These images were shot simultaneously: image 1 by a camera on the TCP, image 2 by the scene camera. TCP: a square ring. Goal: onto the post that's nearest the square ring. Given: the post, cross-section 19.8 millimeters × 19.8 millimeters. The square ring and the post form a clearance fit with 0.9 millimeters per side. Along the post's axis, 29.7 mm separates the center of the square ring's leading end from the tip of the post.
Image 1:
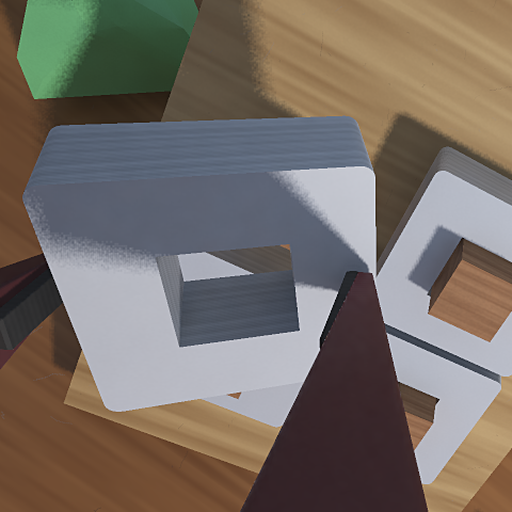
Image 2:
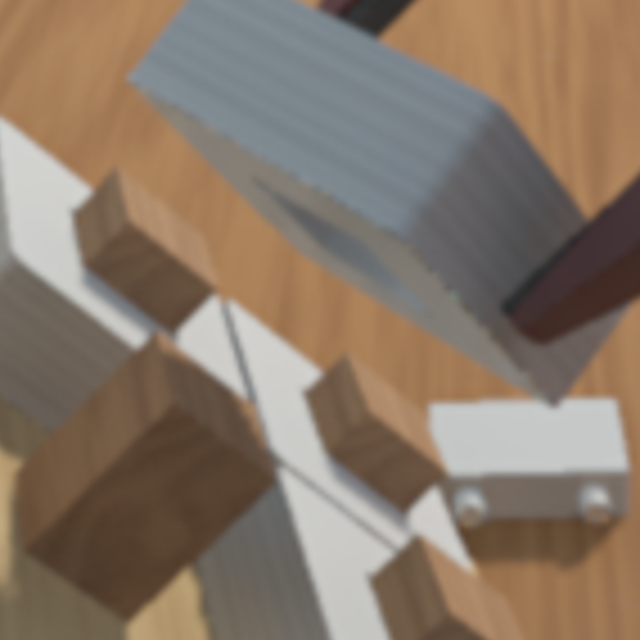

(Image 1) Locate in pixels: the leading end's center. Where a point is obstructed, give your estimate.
(232, 235)
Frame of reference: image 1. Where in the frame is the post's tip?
(287, 212)
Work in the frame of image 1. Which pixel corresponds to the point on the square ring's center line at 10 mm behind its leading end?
(233, 265)
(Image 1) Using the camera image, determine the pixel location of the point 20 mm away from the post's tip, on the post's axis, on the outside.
(262, 249)
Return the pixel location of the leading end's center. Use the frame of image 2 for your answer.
(342, 246)
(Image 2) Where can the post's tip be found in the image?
(216, 403)
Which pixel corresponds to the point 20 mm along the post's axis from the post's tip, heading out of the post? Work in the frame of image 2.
(317, 304)
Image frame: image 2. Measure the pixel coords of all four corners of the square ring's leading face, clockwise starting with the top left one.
(119, 75), (399, 238), (561, 415), (298, 253)
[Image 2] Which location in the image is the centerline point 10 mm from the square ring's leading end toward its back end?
(387, 185)
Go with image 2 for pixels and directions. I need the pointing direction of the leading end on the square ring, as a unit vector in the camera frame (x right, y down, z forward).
[-0.60, 0.80, -0.08]
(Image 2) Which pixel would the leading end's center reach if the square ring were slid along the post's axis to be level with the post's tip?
(187, 399)
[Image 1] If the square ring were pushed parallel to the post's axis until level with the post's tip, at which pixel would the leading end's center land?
(275, 180)
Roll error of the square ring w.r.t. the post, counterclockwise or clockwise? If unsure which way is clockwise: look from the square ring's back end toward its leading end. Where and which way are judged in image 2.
counterclockwise
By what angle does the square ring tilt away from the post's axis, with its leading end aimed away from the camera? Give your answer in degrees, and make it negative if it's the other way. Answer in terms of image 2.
-19
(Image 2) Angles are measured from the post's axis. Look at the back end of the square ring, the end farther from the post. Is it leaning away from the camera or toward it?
Away
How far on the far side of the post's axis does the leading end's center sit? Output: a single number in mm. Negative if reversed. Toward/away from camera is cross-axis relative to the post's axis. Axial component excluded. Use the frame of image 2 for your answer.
-8
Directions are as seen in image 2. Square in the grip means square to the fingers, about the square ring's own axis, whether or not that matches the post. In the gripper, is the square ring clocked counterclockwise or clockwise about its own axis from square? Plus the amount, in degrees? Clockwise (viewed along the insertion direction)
2 deg clockwise
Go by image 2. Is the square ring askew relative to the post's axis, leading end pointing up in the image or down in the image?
down
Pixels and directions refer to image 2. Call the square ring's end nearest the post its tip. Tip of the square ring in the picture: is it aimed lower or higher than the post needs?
lower
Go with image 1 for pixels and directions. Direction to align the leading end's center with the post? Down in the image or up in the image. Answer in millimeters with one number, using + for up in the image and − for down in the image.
-8
